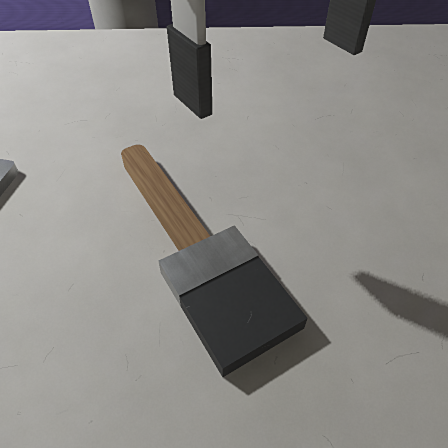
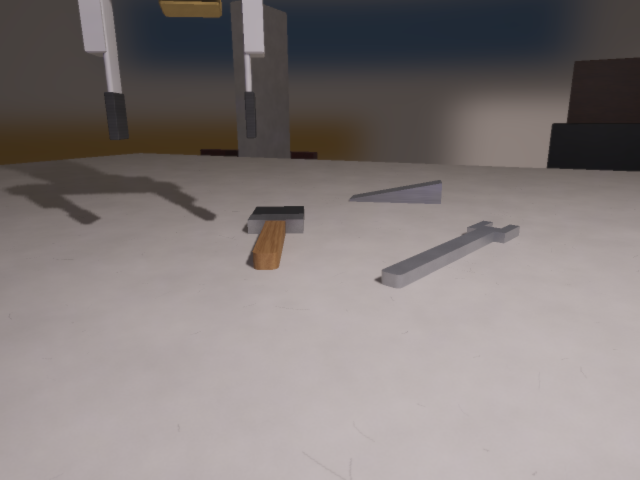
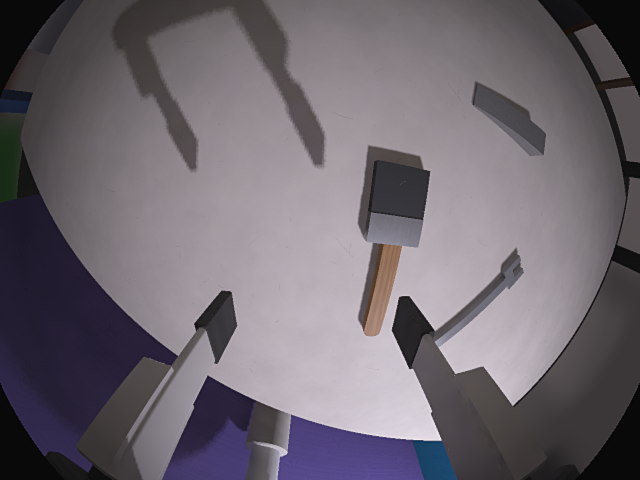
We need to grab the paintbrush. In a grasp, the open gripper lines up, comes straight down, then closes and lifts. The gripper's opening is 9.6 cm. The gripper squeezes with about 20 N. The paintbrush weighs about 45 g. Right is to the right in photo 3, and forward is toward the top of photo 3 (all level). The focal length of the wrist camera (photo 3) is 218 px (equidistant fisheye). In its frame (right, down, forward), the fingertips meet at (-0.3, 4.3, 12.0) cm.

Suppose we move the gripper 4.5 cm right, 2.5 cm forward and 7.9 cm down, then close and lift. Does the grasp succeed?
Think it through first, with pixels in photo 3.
Open fingertips: (312, 236) and (415, 240)
Their height above the table: 0.7 cm
Way in: a finger hits the paintbrush at (421, 228).
Answer: No.
